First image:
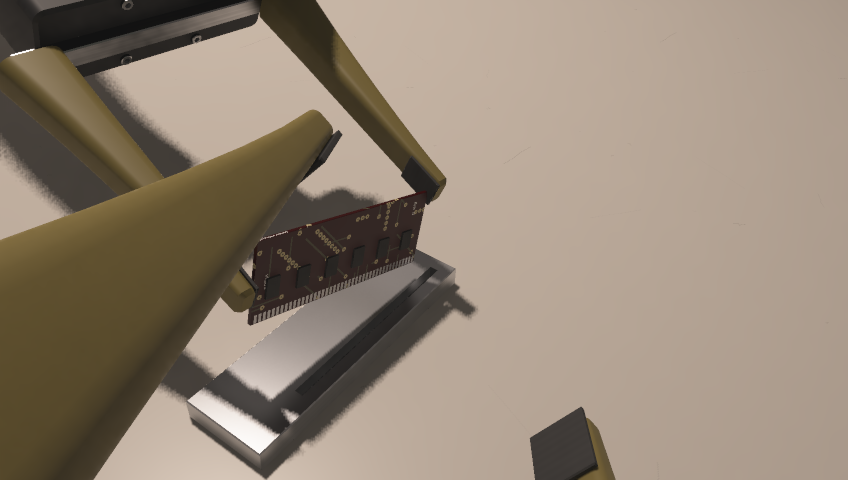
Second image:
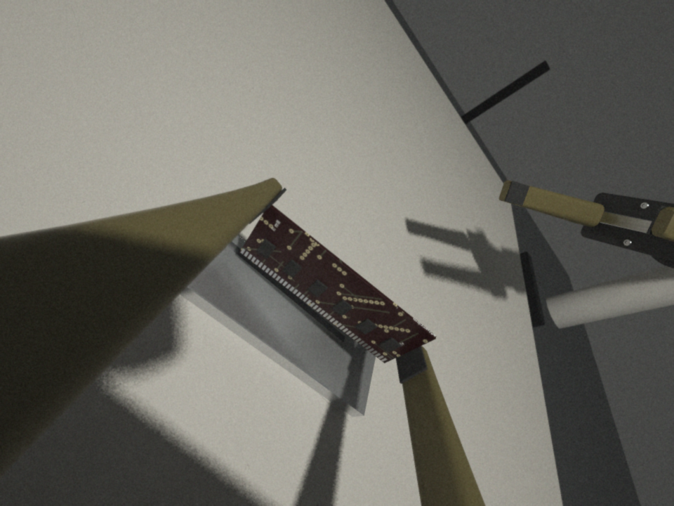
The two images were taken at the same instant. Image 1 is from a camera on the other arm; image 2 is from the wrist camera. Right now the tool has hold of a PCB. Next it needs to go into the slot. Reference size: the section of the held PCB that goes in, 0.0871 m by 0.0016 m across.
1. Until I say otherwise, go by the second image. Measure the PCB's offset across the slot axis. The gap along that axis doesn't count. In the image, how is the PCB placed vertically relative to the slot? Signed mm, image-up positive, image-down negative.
-13 mm
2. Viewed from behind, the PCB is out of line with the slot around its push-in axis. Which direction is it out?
Clockwise
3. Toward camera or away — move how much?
5 mm away from the camera.
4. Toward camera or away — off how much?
5 mm toward the camera.
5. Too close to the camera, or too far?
Too close.
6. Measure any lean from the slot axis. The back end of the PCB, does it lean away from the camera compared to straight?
No
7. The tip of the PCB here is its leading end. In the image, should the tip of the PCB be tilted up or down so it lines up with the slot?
up
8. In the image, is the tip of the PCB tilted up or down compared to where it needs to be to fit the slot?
down
